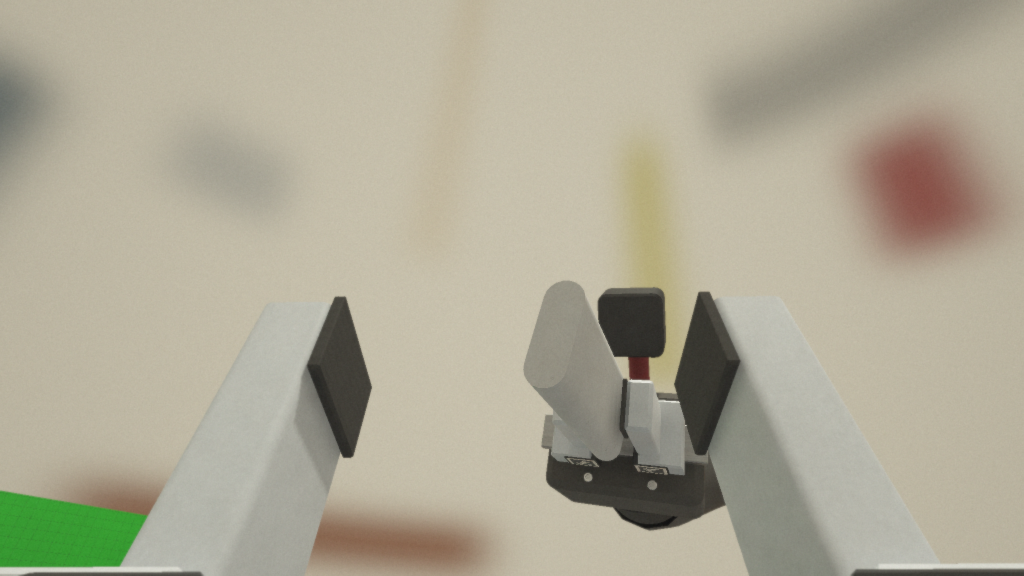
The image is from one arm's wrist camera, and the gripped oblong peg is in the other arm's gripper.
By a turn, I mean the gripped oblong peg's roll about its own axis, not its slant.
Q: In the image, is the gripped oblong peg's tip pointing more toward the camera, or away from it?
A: Toward
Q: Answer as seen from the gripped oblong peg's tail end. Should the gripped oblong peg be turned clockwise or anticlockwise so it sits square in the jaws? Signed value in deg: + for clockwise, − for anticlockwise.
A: 8
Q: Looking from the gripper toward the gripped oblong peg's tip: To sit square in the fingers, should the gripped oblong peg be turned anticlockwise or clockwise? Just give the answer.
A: Clockwise
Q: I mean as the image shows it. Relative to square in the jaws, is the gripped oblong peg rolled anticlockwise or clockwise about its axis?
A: Clockwise
